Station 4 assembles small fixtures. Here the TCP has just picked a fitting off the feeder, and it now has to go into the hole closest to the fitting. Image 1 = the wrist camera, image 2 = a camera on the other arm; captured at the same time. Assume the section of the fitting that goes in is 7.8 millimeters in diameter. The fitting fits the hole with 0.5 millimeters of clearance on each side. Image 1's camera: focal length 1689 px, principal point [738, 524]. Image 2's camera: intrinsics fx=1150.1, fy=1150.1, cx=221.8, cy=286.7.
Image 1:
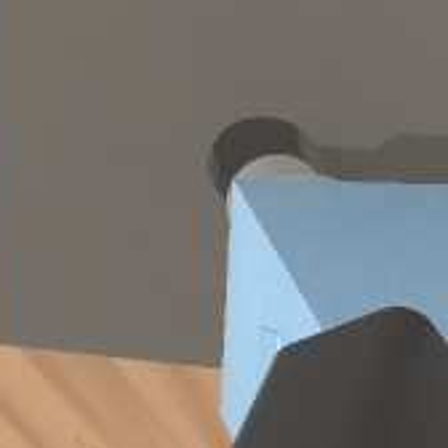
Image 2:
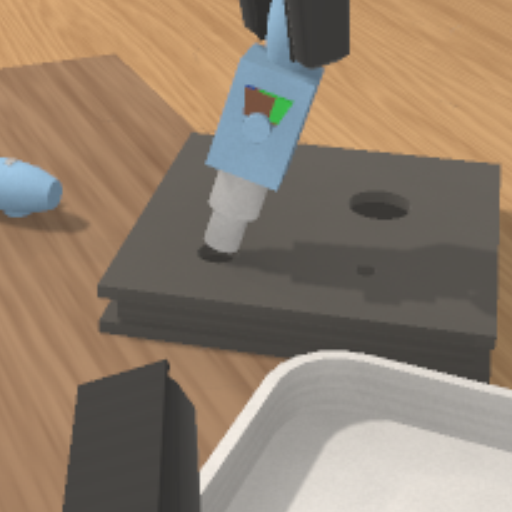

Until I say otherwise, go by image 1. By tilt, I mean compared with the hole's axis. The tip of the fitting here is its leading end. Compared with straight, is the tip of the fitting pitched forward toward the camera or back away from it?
The tip is pitched back away from the camera.
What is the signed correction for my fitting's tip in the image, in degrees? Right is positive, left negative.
15.2°
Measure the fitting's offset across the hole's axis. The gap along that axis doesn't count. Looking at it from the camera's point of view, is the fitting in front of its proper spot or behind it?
behind
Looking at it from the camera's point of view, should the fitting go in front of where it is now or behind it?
front
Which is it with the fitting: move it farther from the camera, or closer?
Move it closer to the camera, 1 mm.
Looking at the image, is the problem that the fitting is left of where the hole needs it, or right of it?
It's right of it.
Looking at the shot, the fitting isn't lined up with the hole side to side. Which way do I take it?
Left
